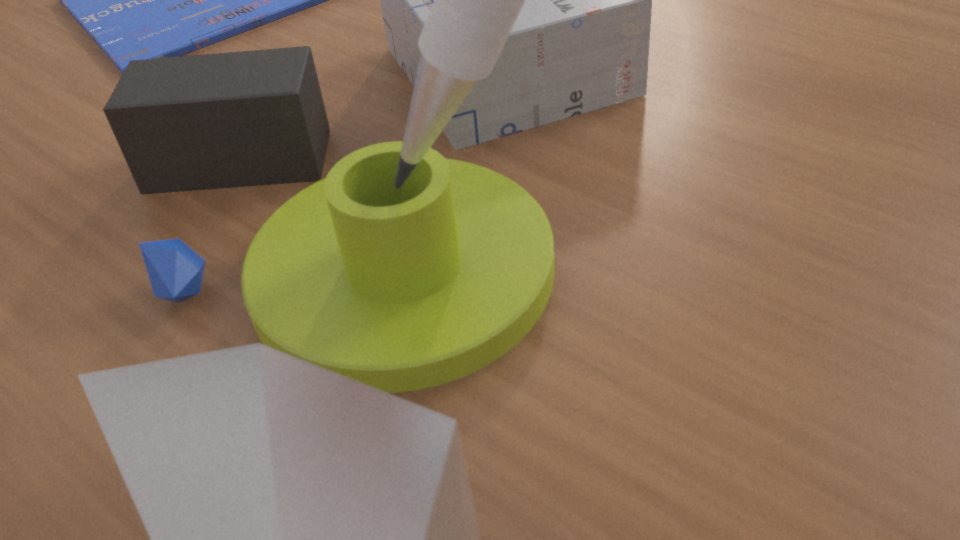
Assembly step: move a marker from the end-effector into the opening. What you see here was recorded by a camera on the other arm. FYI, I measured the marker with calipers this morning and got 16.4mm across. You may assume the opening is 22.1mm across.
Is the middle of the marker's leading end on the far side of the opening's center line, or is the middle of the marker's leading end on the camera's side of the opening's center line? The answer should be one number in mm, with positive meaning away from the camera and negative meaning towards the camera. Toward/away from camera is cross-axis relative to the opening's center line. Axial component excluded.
-4.6
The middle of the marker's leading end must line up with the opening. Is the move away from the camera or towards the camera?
Away
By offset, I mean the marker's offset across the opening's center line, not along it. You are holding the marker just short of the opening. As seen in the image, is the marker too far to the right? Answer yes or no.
Yes
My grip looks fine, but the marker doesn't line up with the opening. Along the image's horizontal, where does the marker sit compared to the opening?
To the right of it.
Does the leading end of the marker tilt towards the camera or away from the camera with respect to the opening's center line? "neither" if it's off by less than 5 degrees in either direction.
Away
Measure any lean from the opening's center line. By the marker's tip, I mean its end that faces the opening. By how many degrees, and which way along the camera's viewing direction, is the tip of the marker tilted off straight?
9° away from the camera
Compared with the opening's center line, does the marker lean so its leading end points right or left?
Left
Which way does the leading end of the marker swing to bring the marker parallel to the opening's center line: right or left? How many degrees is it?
Right, 25 degrees
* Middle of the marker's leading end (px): (397, 186)
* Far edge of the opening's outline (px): (382, 152)
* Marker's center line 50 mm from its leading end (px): (474, 11)
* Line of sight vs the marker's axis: 50 degrees
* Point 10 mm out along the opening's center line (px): (380, 144)
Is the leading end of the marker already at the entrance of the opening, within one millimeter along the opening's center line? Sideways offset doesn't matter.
Yes
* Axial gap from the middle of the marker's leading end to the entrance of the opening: 0.5 mm
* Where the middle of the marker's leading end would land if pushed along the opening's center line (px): (397, 187)
